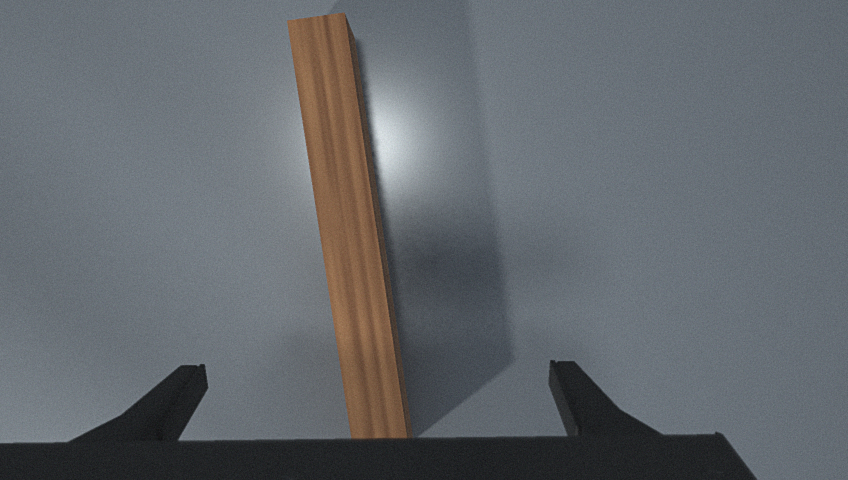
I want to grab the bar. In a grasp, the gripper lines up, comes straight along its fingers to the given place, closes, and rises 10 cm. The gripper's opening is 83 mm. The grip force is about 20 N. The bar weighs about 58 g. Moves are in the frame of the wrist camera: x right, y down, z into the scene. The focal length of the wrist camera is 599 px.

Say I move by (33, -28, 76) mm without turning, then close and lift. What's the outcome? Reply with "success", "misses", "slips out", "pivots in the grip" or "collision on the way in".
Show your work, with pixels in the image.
Open fingertips: (372, 252) and (595, 249)
Their height above the table: 14 mm
Way in: a finger hits the bar at (367, 279).
Answer: collision on the way in

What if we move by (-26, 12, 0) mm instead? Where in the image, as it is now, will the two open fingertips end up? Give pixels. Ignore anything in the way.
(98, 426) and (441, 421)

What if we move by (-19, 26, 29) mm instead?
(179, 443) and (463, 440)

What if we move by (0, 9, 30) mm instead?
(244, 382) and (527, 379)

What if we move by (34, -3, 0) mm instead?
(345, 364) and (686, 360)

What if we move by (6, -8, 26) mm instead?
(261, 326) and (550, 323)

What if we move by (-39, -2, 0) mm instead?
(46, 368) and (389, 364)

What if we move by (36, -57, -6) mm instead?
(354, 136) and (710, 133)
